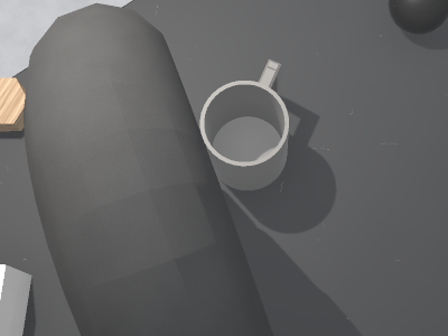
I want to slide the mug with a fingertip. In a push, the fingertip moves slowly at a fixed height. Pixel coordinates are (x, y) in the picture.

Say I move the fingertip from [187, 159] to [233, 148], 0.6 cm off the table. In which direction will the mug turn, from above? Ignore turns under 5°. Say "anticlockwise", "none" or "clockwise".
none
